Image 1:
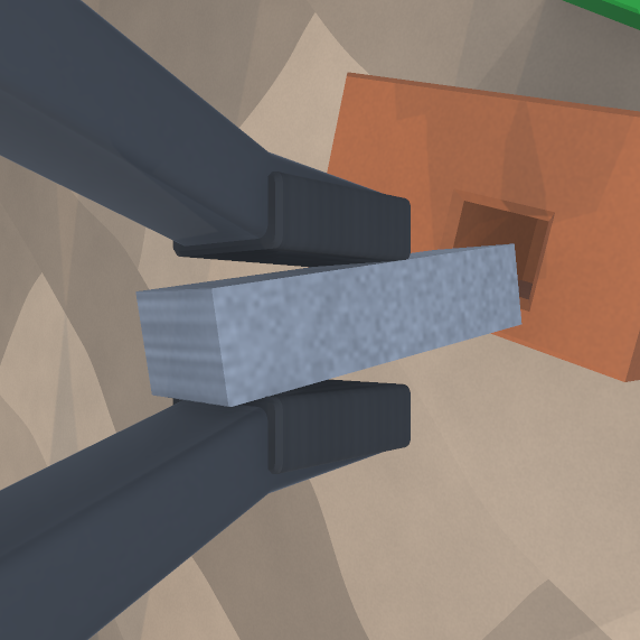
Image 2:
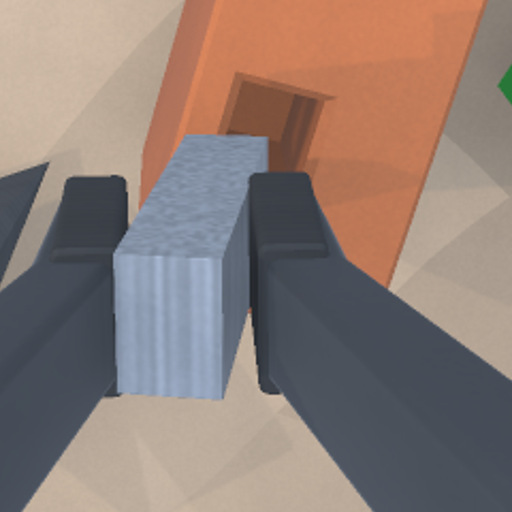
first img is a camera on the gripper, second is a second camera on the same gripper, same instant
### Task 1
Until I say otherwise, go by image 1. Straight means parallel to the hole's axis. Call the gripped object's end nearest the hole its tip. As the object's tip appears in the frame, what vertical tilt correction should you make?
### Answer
Tip tilted down
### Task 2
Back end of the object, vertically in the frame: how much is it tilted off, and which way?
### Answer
10°, down
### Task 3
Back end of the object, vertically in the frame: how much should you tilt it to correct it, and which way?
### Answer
10°, up
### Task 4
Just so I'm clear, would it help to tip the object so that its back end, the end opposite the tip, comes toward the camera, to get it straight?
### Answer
Yes
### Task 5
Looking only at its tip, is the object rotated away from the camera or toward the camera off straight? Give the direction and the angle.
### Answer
Toward the camera, 4°
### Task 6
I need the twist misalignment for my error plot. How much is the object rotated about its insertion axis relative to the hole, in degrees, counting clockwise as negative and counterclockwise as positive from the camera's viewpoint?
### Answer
17°
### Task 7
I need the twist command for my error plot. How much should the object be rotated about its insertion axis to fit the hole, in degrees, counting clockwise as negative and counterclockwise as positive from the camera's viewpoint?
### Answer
-17°
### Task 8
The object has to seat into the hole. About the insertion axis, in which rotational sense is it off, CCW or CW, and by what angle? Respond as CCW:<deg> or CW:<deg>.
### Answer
CCW:17
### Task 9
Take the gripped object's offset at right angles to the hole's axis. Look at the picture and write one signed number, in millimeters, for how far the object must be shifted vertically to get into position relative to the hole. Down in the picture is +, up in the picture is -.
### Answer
-6 mm
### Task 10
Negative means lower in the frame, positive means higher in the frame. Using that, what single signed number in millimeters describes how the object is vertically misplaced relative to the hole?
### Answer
-6 mm
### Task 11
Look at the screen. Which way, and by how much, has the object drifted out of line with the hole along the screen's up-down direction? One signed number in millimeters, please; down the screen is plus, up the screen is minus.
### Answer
+6 mm
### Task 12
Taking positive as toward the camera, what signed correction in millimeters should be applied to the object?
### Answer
-4 mm
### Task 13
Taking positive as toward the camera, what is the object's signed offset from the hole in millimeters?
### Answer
+4 mm
